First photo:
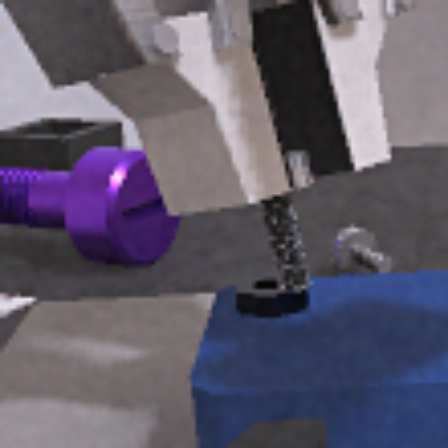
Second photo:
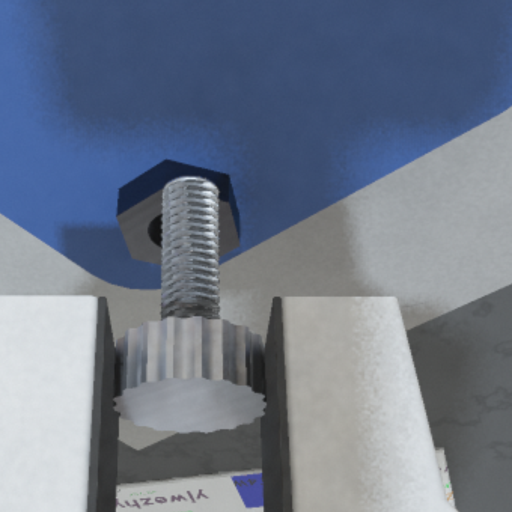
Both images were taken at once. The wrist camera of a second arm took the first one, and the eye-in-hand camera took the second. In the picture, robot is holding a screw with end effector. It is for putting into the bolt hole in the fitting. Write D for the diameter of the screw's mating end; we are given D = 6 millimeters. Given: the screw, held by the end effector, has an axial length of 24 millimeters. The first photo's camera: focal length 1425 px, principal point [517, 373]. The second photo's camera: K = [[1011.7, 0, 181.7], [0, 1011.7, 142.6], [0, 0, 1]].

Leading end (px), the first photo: [296, 288]
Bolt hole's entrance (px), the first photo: [271, 284]
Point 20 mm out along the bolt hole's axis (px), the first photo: [262, 176]
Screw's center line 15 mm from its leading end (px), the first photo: [276, 206]
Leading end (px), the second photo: [190, 190]
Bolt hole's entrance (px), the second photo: [179, 231]
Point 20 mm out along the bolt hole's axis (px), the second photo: [173, 388]
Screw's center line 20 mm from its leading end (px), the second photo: [190, 370]
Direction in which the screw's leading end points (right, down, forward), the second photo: [0.01, -0.82, 0.57]
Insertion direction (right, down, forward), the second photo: [0.03, -0.70, 0.72]
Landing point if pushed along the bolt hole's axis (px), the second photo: [190, 185]
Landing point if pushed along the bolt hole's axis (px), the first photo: [296, 292]

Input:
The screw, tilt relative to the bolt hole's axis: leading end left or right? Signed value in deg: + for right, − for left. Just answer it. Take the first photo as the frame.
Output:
8.4

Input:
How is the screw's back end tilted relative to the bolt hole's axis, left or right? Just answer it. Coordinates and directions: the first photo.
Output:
Left

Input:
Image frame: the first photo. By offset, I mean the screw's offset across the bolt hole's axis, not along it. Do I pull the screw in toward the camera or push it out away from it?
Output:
Push it out away from the camera, 6.3 mm.

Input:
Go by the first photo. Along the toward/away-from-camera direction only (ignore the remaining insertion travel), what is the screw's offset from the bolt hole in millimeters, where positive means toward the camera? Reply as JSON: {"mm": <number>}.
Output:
{"mm": 6.3}

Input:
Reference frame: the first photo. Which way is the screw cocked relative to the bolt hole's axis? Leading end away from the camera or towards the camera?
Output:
Towards
